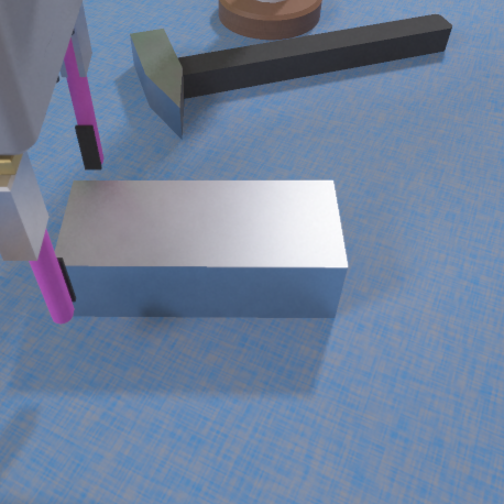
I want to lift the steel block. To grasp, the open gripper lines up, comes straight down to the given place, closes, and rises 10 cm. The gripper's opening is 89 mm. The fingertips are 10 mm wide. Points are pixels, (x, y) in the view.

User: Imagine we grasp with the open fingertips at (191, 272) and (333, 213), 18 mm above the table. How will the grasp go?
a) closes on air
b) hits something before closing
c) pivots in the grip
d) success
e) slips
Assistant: b
